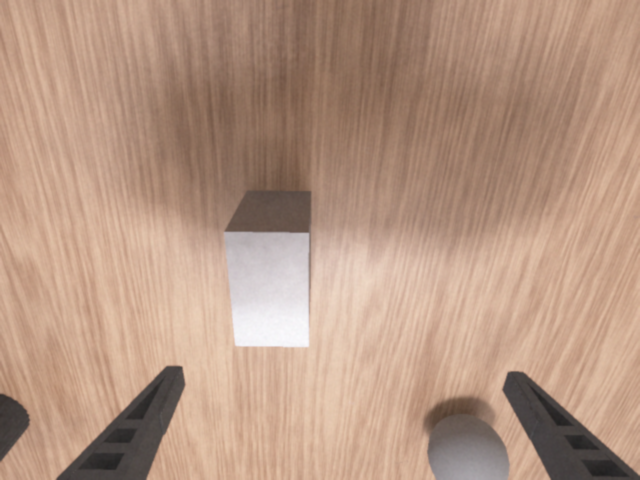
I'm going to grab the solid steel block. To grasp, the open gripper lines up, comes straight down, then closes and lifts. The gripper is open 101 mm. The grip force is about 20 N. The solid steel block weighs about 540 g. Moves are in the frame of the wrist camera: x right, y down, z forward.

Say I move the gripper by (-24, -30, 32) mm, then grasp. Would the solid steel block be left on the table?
No.

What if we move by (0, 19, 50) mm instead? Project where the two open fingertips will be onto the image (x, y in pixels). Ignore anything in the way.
(224, 377) and (450, 381)

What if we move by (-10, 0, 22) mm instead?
(178, 354) and (449, 359)
